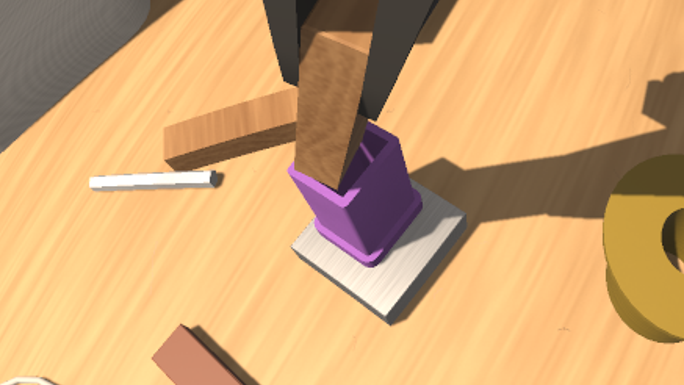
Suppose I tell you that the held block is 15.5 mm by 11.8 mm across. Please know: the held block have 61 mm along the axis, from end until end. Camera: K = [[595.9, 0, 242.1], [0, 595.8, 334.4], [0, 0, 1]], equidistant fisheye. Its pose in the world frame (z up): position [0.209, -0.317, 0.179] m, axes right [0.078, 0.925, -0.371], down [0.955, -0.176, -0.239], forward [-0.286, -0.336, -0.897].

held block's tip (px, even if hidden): (328, 155)
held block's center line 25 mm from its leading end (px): (337, 108)
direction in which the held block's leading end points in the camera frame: [0.06, 0.12, 0.99]
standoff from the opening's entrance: 3.5 mm
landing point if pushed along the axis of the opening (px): (331, 162)
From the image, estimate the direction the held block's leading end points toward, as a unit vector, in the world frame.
[-0.17, -0.30, -0.94]
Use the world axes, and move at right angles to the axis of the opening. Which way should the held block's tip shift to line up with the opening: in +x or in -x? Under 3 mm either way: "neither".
neither
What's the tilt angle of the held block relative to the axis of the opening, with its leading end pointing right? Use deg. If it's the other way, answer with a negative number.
-14.7
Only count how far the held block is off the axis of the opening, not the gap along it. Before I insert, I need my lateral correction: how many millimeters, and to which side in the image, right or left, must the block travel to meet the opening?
3.3 mm, right
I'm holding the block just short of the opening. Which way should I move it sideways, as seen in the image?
Right.
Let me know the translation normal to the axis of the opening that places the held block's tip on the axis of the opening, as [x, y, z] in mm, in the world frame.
[-1.3, 3.1, 0.0]
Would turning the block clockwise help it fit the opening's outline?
Yes.
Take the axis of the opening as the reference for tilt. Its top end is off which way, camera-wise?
Toward the camera.
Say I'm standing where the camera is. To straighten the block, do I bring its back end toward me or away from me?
Away
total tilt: 19.9°
